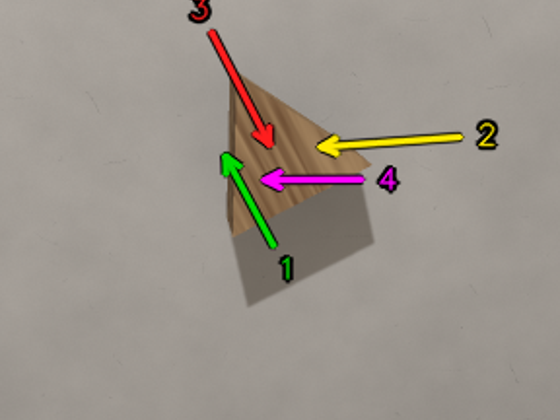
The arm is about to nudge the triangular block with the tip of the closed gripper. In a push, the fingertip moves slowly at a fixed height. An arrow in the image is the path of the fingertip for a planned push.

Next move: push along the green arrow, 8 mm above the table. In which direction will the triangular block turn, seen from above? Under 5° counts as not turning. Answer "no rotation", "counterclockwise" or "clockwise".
clockwise
